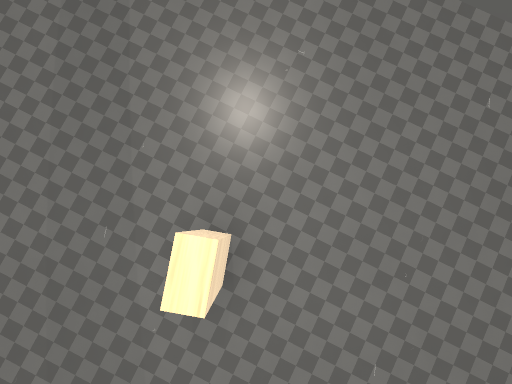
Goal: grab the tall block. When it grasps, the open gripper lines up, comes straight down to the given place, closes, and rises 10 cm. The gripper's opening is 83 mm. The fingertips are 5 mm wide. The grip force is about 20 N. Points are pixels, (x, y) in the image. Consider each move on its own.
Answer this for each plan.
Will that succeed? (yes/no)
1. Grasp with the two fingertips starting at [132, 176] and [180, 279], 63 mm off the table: no
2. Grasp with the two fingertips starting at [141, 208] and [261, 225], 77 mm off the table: no
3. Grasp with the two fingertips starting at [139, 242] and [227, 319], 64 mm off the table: yes
